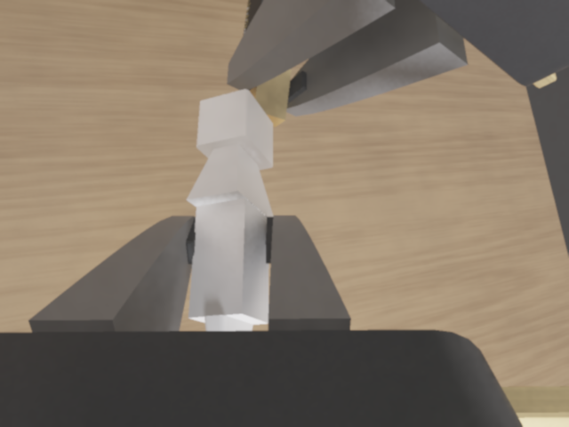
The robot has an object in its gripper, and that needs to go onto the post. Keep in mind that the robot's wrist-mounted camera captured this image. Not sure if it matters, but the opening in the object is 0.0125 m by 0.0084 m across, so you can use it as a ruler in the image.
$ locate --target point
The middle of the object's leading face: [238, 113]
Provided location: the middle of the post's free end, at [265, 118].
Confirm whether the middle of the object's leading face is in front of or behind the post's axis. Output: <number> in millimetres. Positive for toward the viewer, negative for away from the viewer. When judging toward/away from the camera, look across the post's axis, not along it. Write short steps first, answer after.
Leading end at [238, 113], post at [265, 118]
Gap along the axis ≈ 2.8 mm
Pushed straight on, it lands at [239, 105]
Its miss has a component of 9.7 px toward the viewer
Scale that way ≈ 1.24 px/mm
Offset = 9.7 / 1.24 = 7.8 mm
=> +7.8
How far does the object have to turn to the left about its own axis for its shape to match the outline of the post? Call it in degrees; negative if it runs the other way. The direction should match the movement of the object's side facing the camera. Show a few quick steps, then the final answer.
Across its leading end, its midline runs from [215, 118] to [261, 107]
Matched to the post, that would run from [228, 126] to [248, 98]
So it's rolled about 41° to the right
=> +41
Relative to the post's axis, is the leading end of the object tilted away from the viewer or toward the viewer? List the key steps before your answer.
If it were straight, the object would be seen about 67° from end-on
It's seen about 55° from end-on
Its back end leans 67 - 55 = 12° toward the viewer, so its leading end points away from the viewer
=> Away
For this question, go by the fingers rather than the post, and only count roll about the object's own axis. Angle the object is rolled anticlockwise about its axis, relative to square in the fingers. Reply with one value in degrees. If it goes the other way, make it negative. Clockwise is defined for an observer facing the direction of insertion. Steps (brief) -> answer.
Across its leading end, its midline runs from [215, 118] to [261, 107]
Square in the fingers, that would run from [212, 113] to [263, 113]
So it's rolled about 22° anticlockwise
=> +22
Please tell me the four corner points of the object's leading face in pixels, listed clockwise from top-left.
[198, 100], [247, 87], [274, 124], [229, 134]
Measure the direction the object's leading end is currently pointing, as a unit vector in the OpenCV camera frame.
[-0.01, -0.93, 0.38]
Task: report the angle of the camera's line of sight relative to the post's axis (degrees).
67 degrees
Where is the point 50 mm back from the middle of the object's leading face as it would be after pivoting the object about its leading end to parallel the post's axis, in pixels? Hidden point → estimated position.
[216, 268]
